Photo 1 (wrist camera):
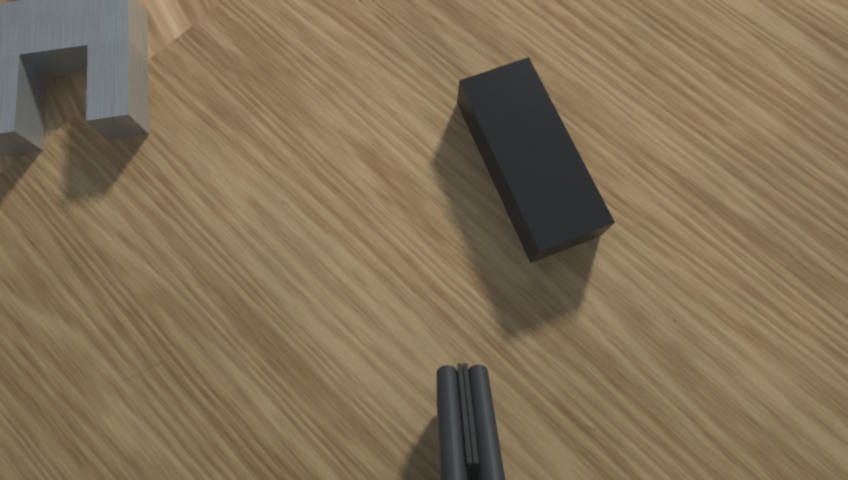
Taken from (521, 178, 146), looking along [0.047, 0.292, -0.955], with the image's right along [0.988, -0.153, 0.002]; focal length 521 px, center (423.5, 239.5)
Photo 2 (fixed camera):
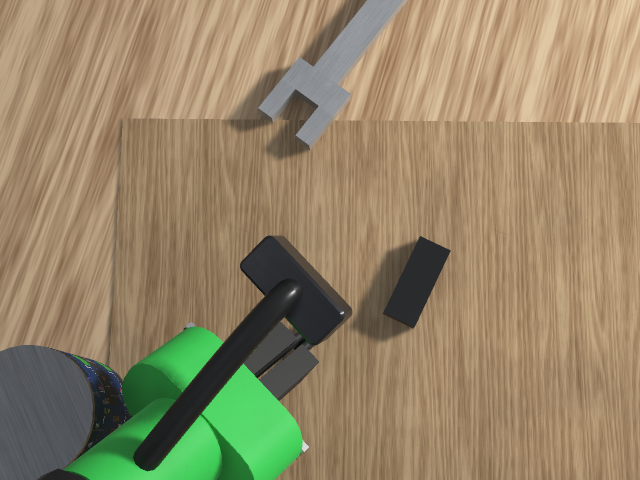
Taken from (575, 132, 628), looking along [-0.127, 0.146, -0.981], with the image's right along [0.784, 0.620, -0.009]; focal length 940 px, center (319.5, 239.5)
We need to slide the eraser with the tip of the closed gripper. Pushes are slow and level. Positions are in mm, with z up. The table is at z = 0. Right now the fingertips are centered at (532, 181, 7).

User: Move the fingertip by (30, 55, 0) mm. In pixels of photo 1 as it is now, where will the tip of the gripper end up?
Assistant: (530, 174)

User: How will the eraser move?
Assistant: It slides, and turns counterclockwise by about 25° (seen from above).
